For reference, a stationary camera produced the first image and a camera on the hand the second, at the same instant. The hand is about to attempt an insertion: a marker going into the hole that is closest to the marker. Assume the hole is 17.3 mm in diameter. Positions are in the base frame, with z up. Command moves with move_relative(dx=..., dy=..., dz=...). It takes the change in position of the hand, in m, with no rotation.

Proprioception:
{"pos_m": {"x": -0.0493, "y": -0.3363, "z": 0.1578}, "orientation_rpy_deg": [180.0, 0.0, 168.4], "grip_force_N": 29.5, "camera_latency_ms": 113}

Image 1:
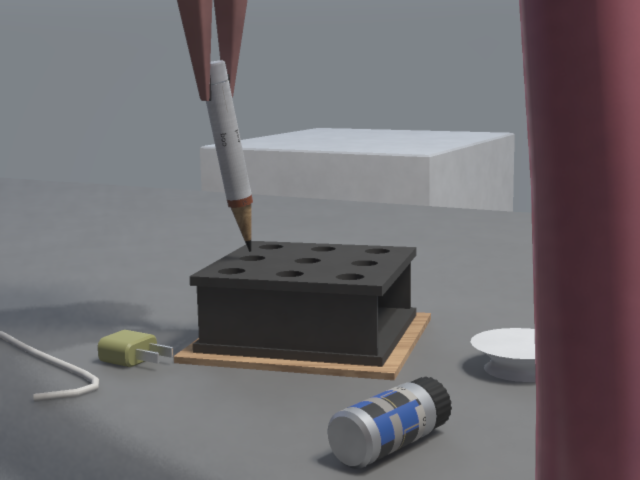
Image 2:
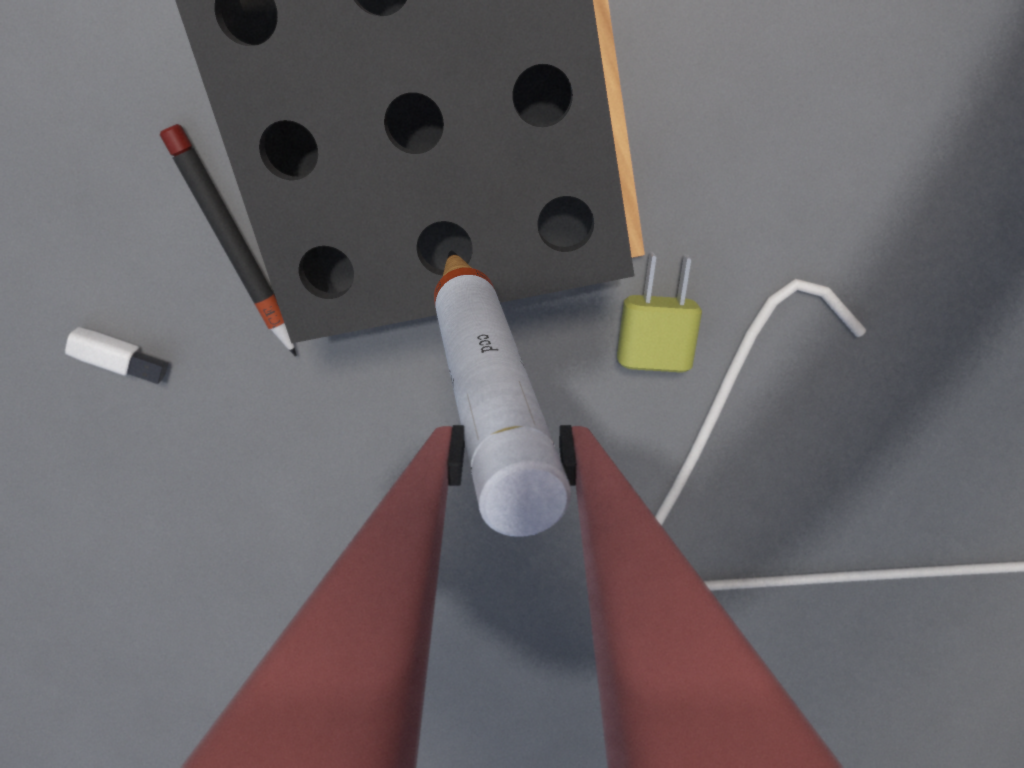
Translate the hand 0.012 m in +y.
move_relative(dx=0.0000, dy=0.0120, dz=0.0000)
